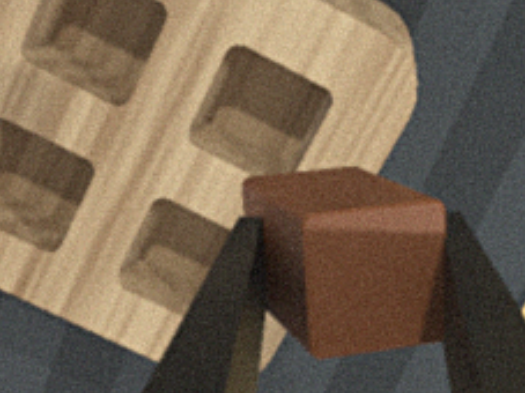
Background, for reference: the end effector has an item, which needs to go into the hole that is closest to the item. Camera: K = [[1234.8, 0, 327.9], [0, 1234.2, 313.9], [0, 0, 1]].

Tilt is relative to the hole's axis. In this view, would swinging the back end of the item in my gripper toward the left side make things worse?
No
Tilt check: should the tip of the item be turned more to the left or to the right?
right
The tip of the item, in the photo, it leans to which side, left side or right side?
left
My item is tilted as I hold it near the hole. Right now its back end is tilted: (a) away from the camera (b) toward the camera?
b
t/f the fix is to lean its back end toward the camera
false
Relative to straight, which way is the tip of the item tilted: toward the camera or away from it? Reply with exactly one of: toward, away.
away
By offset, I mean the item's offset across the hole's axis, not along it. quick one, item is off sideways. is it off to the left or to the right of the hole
to the right
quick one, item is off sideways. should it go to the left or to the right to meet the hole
to the left
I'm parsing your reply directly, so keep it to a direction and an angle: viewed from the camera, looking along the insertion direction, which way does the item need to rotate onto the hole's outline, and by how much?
clockwise 29.4°
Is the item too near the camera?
No
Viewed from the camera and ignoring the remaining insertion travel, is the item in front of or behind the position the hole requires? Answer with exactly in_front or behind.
behind
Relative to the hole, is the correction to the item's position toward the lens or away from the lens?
Toward the lens
